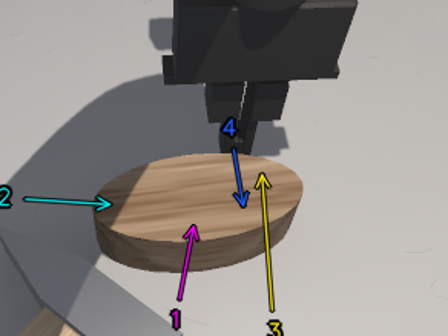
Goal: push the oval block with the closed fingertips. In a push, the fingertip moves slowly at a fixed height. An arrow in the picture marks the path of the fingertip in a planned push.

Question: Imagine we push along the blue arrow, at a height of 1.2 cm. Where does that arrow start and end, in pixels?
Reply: From (233, 148) to (243, 205)

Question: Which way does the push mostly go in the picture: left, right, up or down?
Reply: down

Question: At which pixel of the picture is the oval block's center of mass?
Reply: (196, 212)

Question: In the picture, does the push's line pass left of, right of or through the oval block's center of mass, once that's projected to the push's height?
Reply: Right of it

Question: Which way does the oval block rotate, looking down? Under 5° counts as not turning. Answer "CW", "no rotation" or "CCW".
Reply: CW
